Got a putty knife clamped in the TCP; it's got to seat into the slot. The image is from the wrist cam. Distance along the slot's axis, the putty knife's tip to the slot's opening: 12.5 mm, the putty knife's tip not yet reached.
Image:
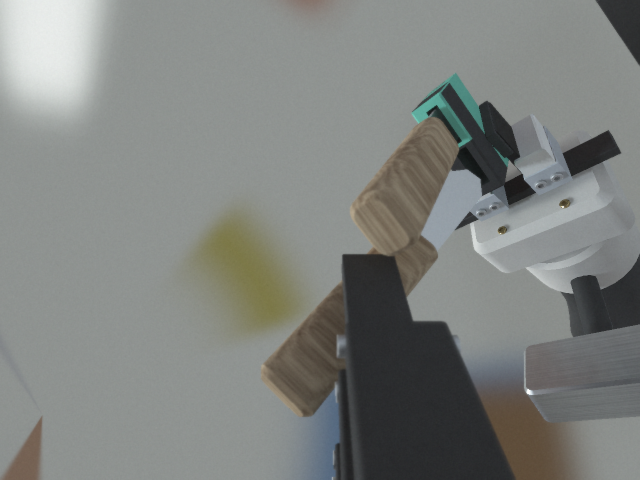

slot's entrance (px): (472, 167)
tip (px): (472, 175)
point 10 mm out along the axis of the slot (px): (469, 175)
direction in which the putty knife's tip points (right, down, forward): [0.64, -0.61, 0.47]
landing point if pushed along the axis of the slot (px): (476, 164)
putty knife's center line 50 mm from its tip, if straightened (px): (452, 234)

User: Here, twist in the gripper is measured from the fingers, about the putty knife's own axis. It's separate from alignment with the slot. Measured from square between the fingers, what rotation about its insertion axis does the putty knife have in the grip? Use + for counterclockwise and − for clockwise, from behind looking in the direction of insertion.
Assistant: -24.9°

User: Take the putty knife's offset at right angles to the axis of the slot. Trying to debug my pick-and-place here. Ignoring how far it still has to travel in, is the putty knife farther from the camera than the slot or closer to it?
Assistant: Closer

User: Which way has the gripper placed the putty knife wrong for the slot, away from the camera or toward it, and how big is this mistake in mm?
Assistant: Toward the camera, 1.9 mm.

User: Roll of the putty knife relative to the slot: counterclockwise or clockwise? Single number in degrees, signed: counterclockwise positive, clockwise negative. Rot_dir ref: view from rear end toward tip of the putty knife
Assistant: +23.4

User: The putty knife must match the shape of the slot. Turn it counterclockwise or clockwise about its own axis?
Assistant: clockwise

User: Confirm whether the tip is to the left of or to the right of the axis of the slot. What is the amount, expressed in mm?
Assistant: right, 1.3 mm

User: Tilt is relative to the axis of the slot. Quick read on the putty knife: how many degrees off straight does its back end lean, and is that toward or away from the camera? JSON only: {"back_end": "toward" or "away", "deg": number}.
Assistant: {"back_end": "away", "deg": 15.1}

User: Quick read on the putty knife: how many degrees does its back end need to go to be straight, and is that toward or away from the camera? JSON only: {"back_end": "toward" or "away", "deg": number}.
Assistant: {"back_end": "toward", "deg": 15.1}

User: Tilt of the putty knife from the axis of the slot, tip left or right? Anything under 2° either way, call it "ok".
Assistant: right

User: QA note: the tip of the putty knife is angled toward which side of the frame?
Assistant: Right
